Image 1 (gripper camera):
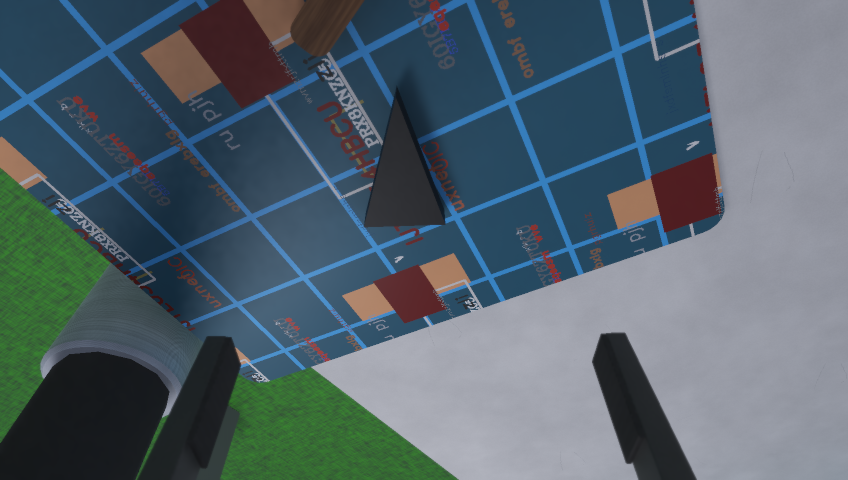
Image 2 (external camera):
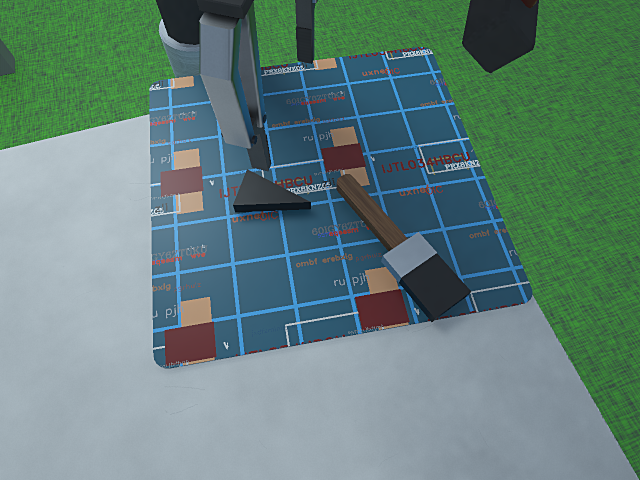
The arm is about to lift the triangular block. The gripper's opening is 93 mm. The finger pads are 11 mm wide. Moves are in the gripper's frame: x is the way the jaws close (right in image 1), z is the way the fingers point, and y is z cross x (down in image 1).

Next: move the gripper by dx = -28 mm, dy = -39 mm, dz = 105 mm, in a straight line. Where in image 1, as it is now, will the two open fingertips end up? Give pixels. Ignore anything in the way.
[216, 61] and [465, 60]

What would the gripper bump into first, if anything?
Nothing
